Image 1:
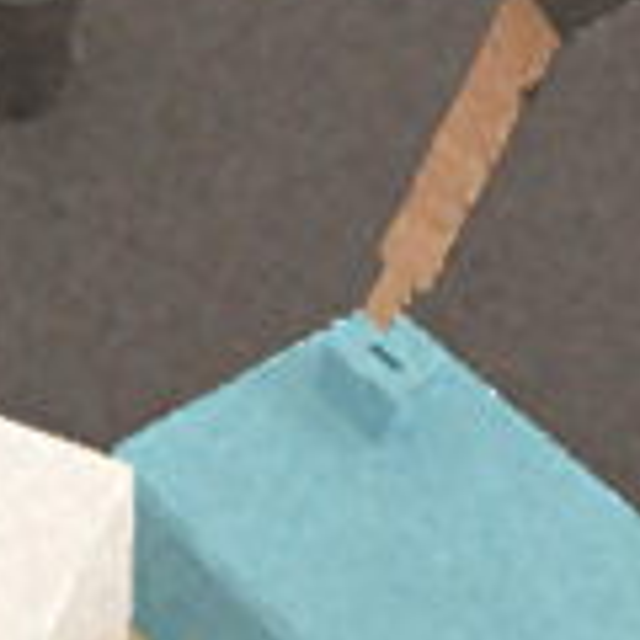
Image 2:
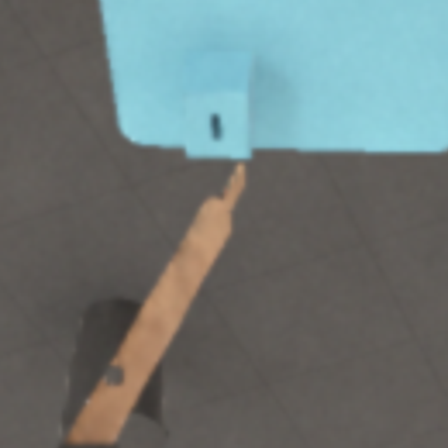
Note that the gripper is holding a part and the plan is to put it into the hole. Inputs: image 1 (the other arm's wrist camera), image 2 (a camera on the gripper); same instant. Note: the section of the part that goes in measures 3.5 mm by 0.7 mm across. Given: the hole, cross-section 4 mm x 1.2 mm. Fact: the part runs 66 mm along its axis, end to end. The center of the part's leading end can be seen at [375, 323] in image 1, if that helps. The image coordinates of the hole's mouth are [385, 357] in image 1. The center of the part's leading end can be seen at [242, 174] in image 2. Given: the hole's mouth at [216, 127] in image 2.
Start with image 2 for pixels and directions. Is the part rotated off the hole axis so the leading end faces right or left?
Right
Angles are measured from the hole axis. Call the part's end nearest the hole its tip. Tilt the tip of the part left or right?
Left
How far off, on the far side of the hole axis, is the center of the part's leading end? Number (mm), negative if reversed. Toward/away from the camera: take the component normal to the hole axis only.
-0.7
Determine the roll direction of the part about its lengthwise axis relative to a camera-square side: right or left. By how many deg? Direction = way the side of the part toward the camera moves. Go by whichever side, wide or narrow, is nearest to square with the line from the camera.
Unclear from this view: probably between 27.0 degrees left and 8.0 degrees right. A closer look or another angle would help.
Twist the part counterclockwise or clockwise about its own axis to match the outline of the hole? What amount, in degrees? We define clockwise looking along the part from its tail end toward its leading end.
Hard to tell from this view: somewhere between 1.0 degrees clockwise and 34.0 degrees counterclockwise. A closer look or another angle would help.
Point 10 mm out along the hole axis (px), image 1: [405, 287]
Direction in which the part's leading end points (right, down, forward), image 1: [-0.31, 0.82, 0.49]
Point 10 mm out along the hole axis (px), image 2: [205, 195]
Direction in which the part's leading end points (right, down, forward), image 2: [0.33, -0.61, 0.72]
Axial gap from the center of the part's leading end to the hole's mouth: 7.0 mm
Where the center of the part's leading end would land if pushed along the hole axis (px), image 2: [248, 127]
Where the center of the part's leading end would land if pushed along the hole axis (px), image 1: [361, 373]
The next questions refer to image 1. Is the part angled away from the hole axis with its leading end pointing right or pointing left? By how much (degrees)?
Left, 10.1 degrees
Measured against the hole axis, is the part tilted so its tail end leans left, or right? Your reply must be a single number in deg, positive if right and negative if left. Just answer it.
10.1
